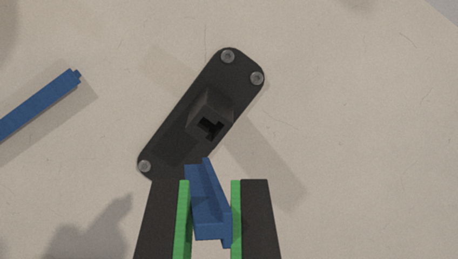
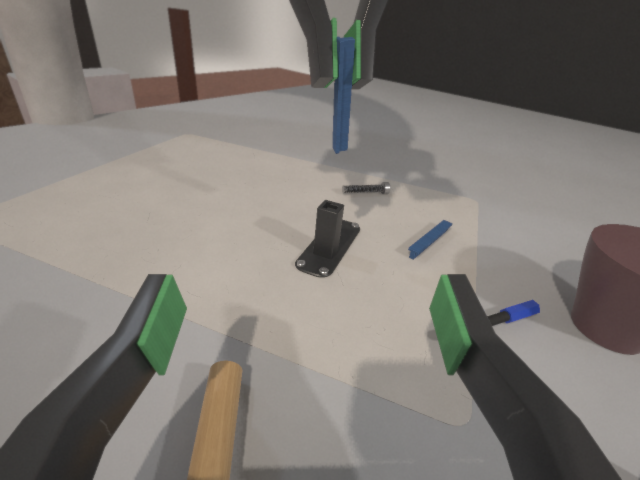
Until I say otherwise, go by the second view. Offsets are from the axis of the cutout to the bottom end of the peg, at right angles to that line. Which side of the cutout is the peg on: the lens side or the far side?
the far side
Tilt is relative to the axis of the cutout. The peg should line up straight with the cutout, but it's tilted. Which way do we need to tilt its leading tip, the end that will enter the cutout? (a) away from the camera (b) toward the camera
b
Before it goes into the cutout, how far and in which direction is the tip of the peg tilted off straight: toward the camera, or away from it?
12° away from the camera
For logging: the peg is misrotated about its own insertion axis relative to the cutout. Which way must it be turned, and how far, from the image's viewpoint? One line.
clockwise 37 degrees
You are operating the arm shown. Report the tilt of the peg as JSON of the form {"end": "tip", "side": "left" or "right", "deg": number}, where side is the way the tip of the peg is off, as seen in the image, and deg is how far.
{"end": "tip", "side": "right", "deg": 4}
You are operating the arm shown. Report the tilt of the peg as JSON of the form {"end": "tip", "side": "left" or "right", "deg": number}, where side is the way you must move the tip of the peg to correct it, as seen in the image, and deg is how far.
{"end": "tip", "side": "left", "deg": 4}
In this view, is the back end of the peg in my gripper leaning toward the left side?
Yes
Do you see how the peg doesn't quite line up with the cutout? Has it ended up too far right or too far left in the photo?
It's ended up too far right.
